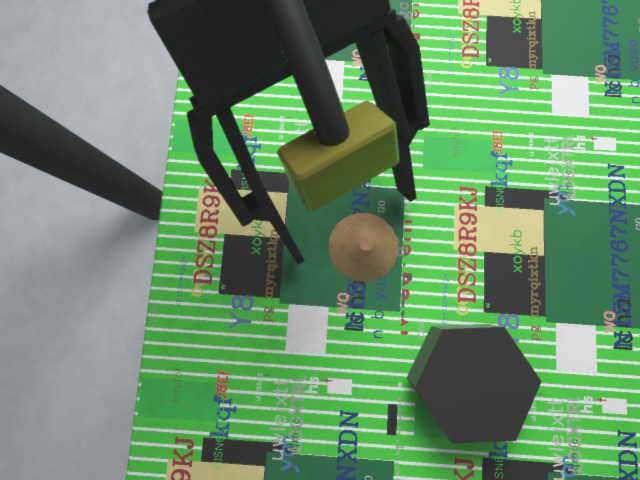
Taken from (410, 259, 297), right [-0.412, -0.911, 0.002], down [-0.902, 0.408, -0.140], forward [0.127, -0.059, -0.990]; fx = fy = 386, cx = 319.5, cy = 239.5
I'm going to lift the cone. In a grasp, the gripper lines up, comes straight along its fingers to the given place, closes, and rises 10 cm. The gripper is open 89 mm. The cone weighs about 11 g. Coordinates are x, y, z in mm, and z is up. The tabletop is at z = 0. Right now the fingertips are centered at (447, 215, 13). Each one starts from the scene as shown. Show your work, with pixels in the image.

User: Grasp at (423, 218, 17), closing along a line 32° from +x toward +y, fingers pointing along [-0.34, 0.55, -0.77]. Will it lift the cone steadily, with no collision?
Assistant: Open fingertips: (311, 221) and (414, 288)
Their height above the table: 17 mm
Way in: clear.
The fingers overlap it by 10 mm from their tips.
They meet a corner or a slope.
That's too steep for friction to hold.
Answer: No

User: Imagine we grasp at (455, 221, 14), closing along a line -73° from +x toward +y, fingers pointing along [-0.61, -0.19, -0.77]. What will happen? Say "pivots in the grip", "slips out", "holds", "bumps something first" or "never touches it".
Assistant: Open fingertips: (296, 257) and (384, 179)
Their height above the table: 14 mm
Way in: clear.
Between the pads: nothing. They close 10 mm short of it.
Answer: never touches it
